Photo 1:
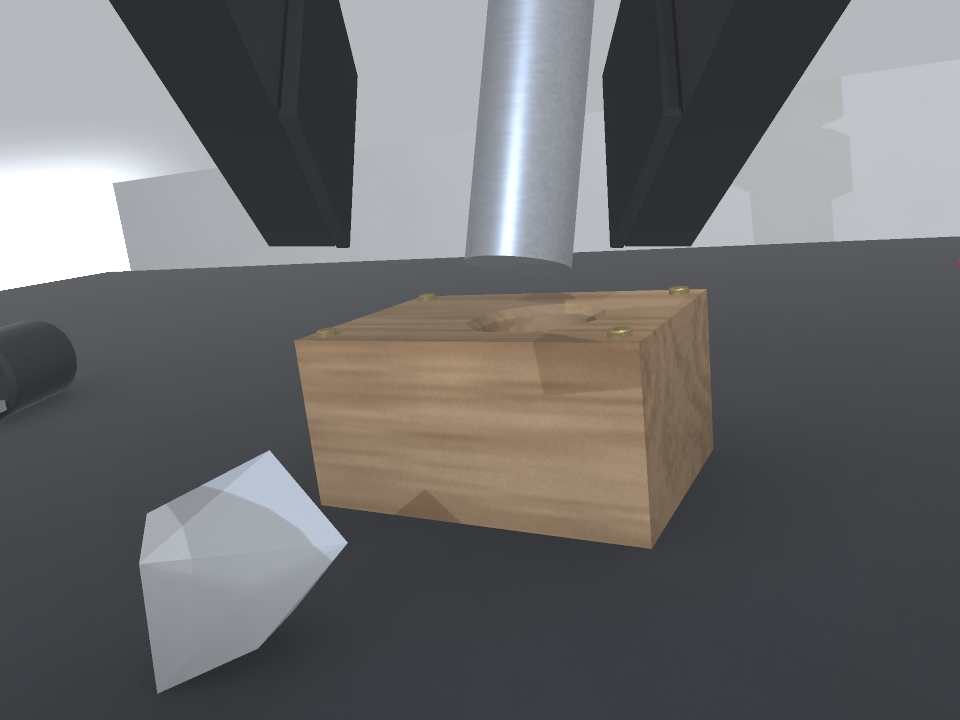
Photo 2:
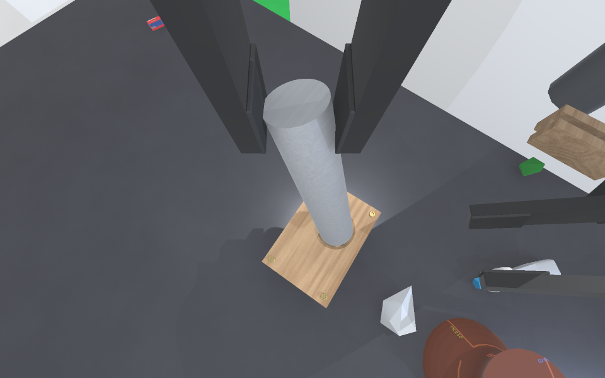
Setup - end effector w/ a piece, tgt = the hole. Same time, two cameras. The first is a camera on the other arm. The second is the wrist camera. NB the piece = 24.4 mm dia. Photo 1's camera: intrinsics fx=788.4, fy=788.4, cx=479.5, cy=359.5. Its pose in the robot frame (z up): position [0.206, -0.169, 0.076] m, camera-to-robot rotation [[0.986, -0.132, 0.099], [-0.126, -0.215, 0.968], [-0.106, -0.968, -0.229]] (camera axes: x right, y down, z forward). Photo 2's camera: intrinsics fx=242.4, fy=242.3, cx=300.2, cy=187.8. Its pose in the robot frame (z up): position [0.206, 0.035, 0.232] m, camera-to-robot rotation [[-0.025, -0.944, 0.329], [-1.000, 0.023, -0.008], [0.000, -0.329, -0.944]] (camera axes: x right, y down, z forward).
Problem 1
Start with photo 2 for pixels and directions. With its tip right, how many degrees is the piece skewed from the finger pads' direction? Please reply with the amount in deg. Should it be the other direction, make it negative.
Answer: 14

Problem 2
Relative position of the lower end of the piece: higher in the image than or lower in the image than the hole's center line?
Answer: Lower

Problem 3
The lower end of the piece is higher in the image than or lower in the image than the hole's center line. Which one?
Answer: Lower

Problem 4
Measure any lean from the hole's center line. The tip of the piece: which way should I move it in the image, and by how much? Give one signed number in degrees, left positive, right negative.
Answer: 14°

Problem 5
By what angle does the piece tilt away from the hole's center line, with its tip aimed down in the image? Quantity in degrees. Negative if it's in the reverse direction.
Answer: 13
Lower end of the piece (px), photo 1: (517, 265)
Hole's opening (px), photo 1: (536, 317)
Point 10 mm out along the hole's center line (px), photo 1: (532, 274)
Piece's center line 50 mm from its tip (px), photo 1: (536, 50)
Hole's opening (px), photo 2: (334, 228)
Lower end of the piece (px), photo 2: (336, 229)
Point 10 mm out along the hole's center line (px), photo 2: (336, 226)
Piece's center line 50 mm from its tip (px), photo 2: (325, 196)
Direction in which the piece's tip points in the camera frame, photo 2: [0.24, 0.52, 0.82]
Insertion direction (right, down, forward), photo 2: [0.00, 0.33, 0.94]
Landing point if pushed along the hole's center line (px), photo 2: (333, 232)
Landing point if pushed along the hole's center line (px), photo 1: (522, 318)

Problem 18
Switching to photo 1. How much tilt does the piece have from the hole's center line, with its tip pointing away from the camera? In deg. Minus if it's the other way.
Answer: -16

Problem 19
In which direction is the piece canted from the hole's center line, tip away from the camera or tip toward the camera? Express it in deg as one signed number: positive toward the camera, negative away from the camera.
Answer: 16
